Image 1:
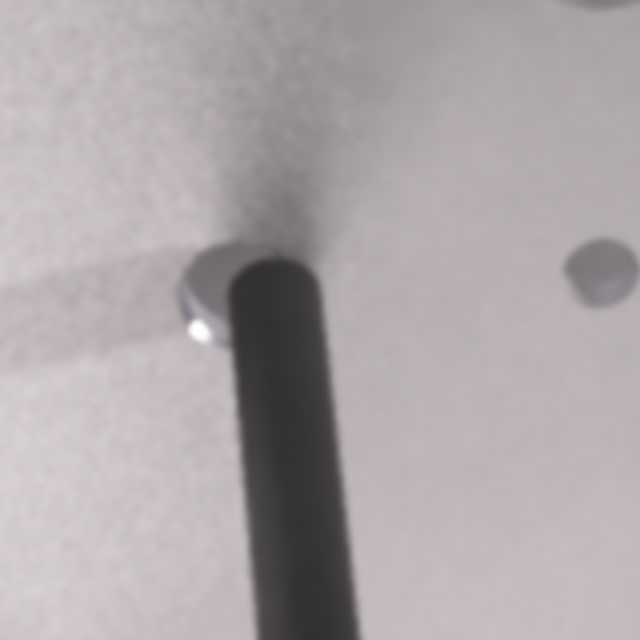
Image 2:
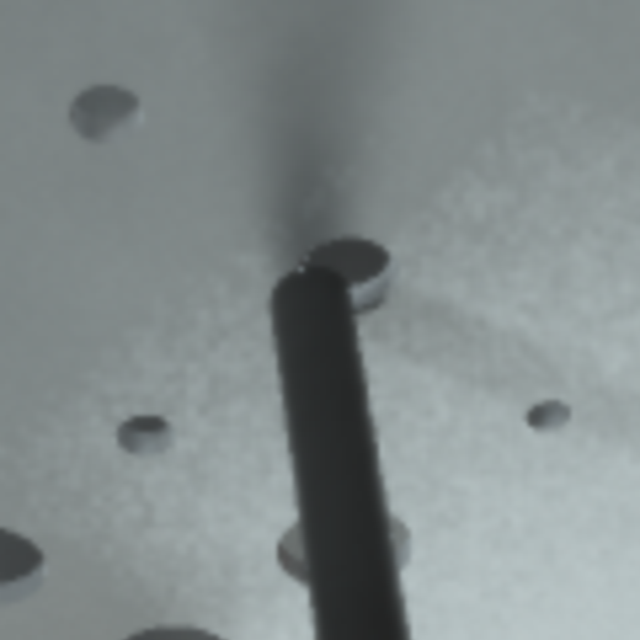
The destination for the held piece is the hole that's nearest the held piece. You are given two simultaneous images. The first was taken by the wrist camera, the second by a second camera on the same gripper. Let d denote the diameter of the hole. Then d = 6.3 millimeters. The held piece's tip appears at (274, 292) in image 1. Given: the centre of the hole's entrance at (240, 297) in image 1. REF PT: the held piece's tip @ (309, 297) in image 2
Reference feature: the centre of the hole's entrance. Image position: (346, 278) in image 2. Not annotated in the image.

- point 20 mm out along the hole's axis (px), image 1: (237, 528)
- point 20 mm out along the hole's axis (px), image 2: (360, 521)
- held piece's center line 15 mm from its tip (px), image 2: (333, 452)
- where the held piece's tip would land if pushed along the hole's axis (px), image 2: (308, 275)
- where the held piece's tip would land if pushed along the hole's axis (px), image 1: (274, 271)
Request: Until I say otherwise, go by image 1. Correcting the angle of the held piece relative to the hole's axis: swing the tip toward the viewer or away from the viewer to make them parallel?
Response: away
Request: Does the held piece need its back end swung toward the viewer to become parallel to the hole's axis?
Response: yes
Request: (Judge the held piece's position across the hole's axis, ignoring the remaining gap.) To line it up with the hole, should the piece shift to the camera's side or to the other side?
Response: the other side
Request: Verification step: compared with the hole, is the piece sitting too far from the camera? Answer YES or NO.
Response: NO
